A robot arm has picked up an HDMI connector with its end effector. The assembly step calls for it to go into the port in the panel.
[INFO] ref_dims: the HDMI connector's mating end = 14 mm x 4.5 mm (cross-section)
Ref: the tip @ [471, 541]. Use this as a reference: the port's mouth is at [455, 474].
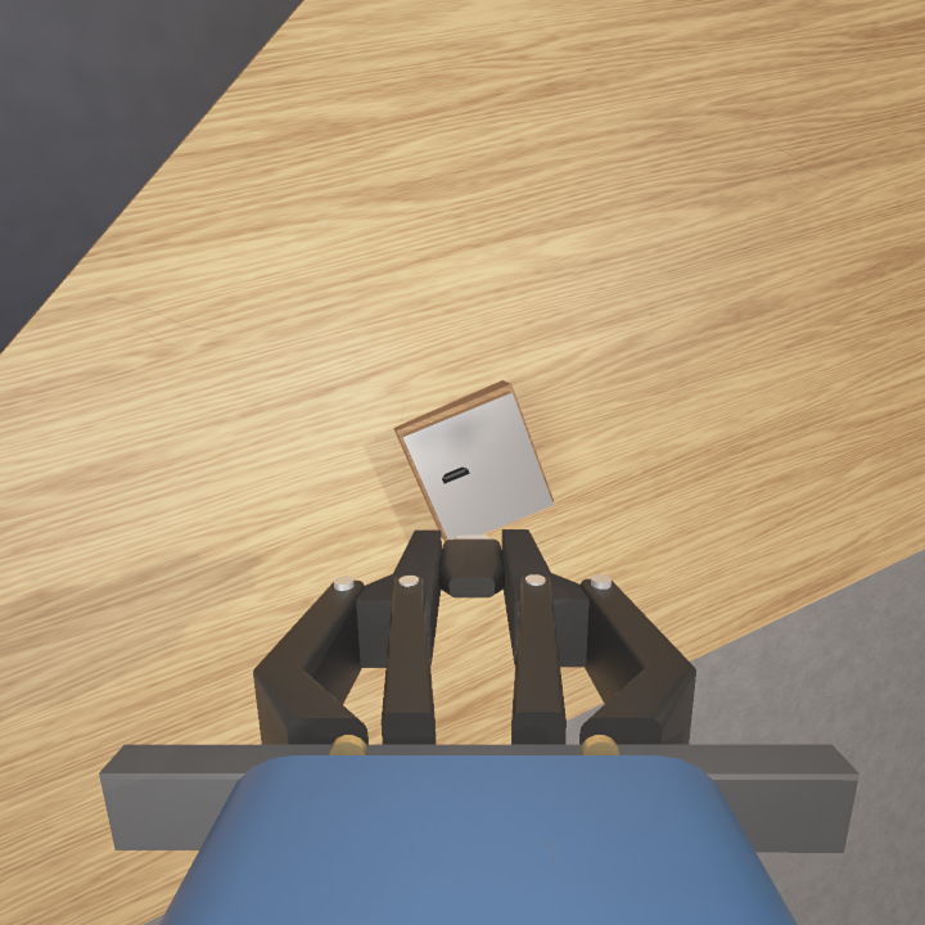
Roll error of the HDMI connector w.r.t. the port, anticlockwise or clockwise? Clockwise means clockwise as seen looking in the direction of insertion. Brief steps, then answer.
Across its tip, its midline runs from [451, 541] to [491, 541]
Matched to the port, that would run from [452, 548] to [490, 534]
So it's rolled about 21° clockwise
So: Clockwise

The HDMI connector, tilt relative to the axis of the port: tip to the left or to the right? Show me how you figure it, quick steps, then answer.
Tip at [471, 541]
30 mm back along its center line: [471, 580]
If it were straight, that would be at [483, 583]
The difference has a component of 10.3 px to the left
At about 3.51 px/mm, that's 10.3 / 3.51 = 2.9 mm
Its back end leans asin(2.9 / 30) = 6° that way, so its tip points to the right
So: Right

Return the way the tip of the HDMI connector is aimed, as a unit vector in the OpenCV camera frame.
[0.01, -0.22, 0.98]

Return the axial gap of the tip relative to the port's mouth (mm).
87.1 mm

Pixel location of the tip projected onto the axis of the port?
[475, 541]

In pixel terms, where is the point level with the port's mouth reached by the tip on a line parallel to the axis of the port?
[452, 474]
